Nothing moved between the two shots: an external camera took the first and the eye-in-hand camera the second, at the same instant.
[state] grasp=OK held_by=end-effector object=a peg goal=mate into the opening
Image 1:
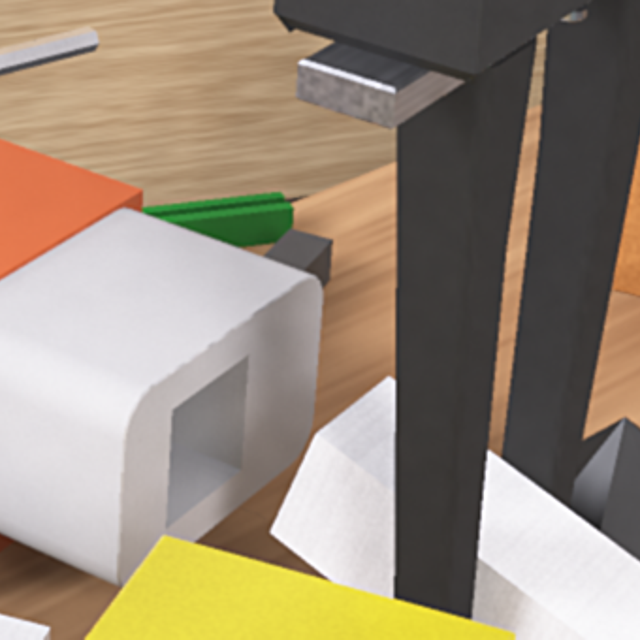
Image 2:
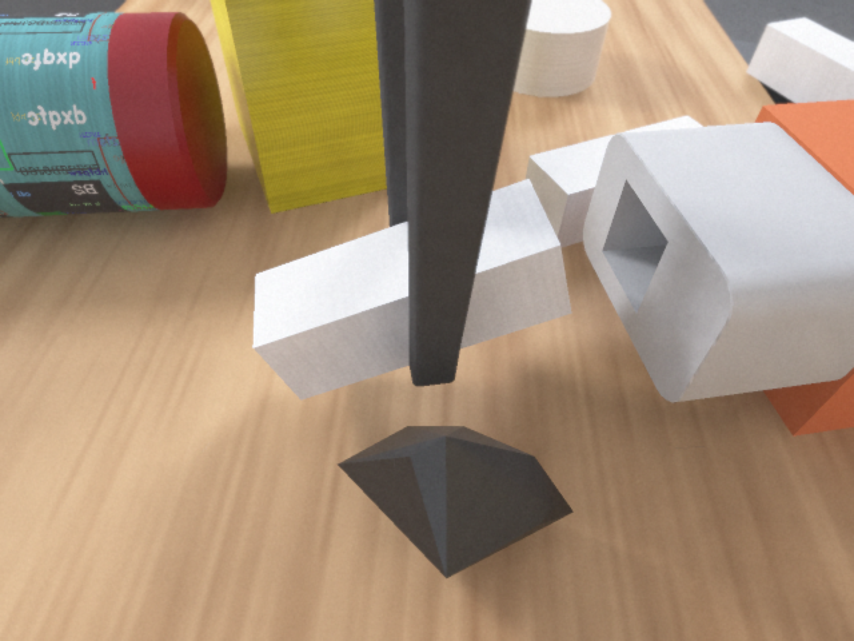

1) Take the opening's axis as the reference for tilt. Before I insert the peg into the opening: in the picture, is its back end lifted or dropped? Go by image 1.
Dropped
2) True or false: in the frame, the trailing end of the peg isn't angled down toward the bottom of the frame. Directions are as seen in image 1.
False
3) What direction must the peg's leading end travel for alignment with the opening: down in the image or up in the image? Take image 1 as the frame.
Down
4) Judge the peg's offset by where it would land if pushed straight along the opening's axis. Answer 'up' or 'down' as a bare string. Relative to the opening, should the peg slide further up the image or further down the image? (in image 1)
down
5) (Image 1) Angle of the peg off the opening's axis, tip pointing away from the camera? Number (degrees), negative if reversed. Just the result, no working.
-11
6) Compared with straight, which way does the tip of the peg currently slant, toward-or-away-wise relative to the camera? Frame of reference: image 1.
Toward the camera
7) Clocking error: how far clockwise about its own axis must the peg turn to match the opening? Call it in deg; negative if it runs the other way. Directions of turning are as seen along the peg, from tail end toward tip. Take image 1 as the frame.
0
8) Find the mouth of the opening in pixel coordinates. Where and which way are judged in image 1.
[207, 440]
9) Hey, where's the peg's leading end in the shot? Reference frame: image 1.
[330, 453]
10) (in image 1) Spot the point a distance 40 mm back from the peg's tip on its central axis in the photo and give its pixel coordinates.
[520, 599]
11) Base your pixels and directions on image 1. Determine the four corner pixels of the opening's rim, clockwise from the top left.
[172, 410], [249, 354], [241, 470], [165, 529]
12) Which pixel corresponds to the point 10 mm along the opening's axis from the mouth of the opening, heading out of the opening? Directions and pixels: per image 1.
[255, 460]
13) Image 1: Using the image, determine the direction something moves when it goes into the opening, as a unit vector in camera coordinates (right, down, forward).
[-0.82, -0.25, 0.51]
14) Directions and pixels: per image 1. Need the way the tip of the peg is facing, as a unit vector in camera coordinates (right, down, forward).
[-0.76, -0.53, 0.37]
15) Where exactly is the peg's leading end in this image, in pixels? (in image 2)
[550, 246]
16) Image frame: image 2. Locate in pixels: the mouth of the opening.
[631, 247]
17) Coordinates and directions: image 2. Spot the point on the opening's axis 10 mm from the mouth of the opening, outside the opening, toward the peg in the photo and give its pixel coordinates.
[593, 250]
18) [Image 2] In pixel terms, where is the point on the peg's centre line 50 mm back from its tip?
[353, 312]
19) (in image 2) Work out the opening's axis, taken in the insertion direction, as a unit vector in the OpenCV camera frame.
[0.99, -0.11, 0.13]
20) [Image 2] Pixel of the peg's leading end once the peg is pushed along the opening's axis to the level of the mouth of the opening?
[642, 237]
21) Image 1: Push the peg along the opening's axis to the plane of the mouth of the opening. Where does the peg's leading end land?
[217, 408]
